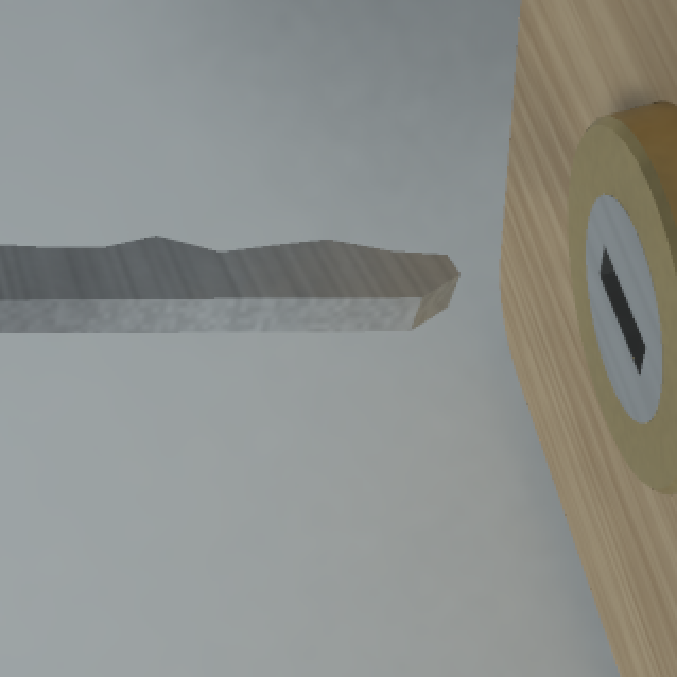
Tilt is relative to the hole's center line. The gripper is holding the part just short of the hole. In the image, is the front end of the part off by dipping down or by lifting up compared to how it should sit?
down
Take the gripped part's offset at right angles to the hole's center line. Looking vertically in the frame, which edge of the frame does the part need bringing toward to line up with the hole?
The bottom edge
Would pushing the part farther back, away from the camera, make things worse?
No
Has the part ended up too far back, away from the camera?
No
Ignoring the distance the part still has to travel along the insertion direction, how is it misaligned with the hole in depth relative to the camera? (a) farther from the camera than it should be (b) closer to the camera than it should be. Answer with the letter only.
b
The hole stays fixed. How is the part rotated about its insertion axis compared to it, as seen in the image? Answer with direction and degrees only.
counterclockwise 16.5 degrees
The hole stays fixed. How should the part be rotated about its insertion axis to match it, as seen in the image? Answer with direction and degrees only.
clockwise 16.5 degrees
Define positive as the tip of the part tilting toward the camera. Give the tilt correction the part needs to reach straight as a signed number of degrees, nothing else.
17.5
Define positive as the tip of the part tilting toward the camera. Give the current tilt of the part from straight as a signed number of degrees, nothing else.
-17.5
